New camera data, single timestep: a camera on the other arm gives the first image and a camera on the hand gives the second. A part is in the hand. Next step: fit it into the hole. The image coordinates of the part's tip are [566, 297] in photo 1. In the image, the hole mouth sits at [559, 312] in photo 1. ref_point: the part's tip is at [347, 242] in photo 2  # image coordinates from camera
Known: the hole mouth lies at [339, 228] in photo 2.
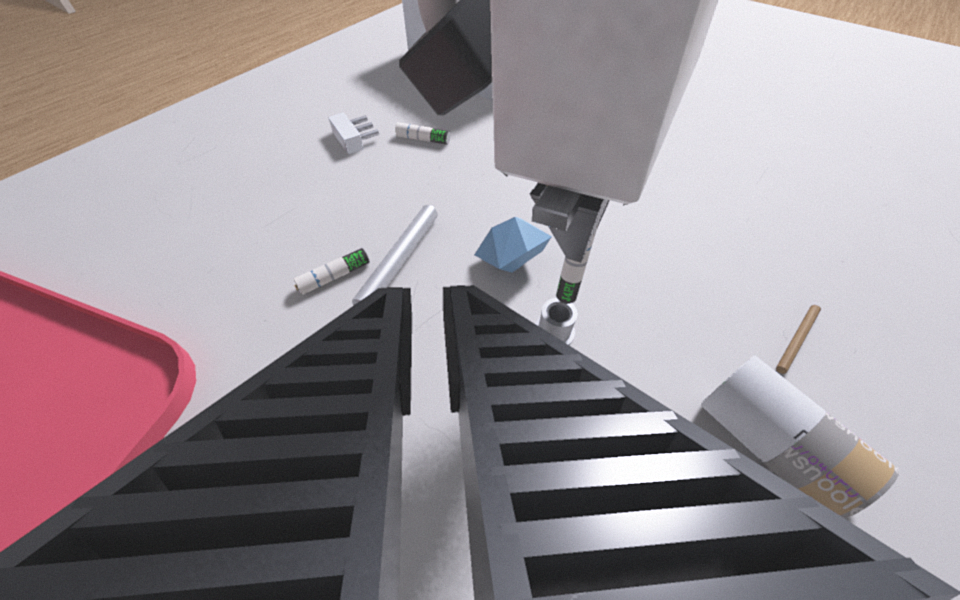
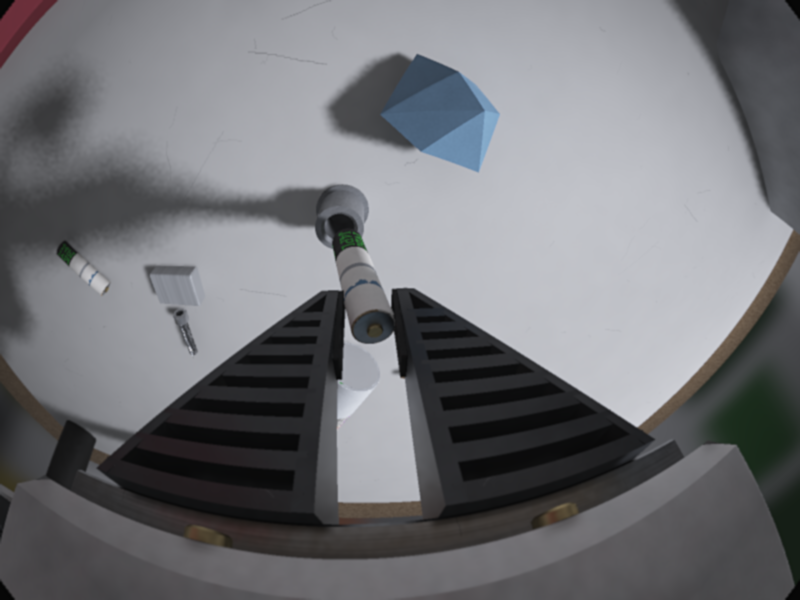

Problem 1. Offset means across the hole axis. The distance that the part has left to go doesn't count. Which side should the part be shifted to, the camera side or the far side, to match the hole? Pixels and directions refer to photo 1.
The camera side, 3 mm.
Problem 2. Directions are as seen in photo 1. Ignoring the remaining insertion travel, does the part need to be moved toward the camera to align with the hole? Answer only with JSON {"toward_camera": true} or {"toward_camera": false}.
{"toward_camera": true}
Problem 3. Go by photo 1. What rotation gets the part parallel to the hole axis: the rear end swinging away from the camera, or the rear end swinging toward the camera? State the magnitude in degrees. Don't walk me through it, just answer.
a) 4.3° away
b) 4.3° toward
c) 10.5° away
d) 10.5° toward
d
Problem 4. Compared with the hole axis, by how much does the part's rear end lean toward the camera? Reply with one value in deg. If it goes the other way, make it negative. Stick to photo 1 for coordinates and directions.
-10.5
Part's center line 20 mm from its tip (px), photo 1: [574, 265]
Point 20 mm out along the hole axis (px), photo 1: [566, 288]
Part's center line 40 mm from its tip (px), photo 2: [370, 317]
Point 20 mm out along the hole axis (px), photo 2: [334, 257]
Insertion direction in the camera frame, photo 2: [-0.10, -0.64, 0.76]
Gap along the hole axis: 9 mm
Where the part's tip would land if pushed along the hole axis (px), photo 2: [348, 230]
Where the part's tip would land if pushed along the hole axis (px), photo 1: [562, 307]
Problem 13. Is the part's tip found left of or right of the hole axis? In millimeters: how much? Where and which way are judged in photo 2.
Right, 3 mm
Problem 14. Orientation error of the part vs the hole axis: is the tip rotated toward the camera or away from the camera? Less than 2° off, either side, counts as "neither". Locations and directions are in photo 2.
Away
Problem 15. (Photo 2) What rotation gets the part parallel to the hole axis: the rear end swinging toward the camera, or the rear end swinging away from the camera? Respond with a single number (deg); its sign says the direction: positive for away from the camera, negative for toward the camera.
3.9
